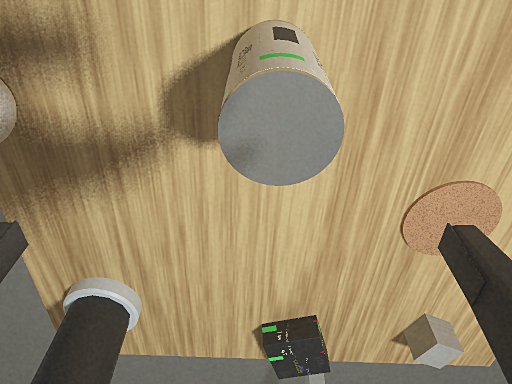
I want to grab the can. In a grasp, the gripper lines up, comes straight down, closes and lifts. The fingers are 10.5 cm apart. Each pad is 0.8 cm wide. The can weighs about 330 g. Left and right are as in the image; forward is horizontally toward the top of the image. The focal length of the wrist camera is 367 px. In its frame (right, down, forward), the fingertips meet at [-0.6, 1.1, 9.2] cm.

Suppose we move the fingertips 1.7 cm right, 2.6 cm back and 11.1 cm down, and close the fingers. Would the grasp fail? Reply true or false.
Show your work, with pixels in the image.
Open fingertips: [179, 130] and [375, 131]
Their height above the table: 11.6 cm
Way in: clear.
The fingers overlap it by 0.6 cm from their tips.
Width at the pads: 6.5 cm
Once gripped, the pads press on it head-on.
Weight: about 330 g
Center of mass: [276, 92], 0.2 cm horizontally from the middle of where it's gripped
The pads can hold that.
Answer: false

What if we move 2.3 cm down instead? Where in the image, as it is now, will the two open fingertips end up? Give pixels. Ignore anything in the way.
[63, 181] and [410, 183]
